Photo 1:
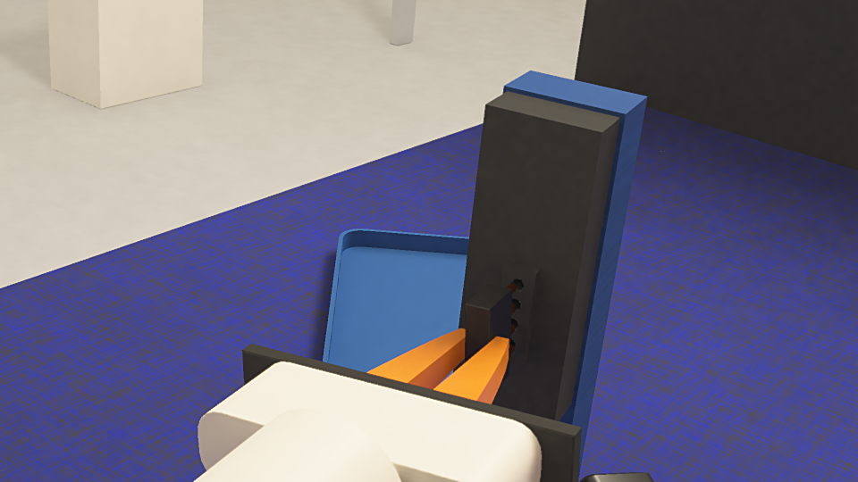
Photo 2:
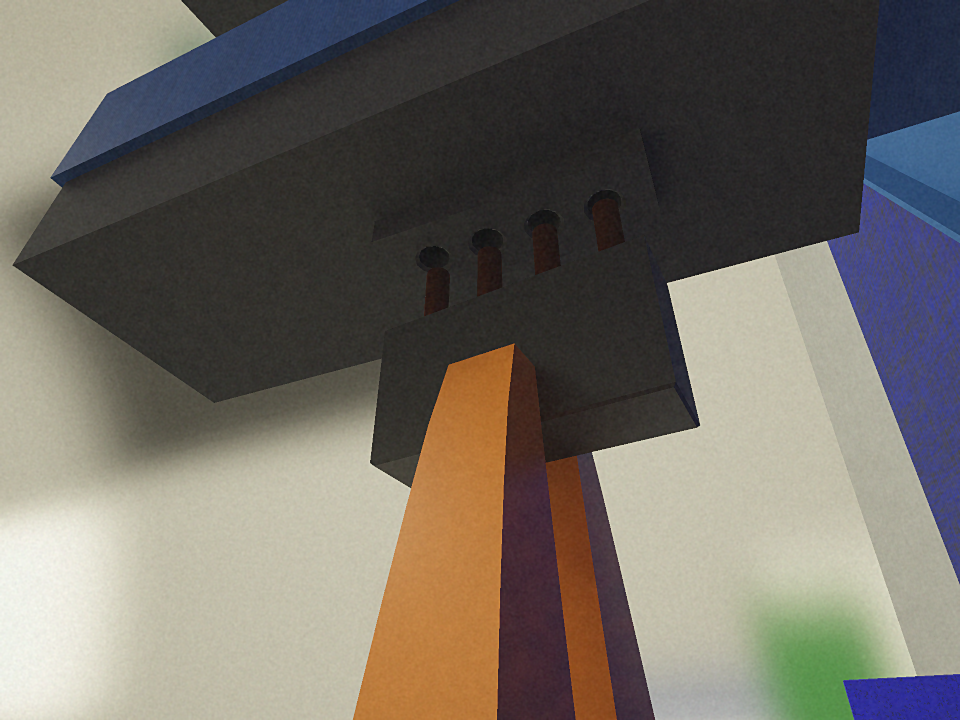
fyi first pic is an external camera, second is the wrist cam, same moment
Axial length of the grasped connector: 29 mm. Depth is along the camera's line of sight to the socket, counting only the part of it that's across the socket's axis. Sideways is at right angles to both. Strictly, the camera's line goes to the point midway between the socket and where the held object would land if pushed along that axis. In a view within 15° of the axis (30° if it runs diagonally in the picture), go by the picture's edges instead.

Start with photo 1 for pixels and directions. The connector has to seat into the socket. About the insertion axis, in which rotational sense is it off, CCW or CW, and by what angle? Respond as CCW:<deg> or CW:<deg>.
CCW:6
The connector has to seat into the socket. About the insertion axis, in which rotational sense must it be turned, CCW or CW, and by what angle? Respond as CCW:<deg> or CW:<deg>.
CW:6
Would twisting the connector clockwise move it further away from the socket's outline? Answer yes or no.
No
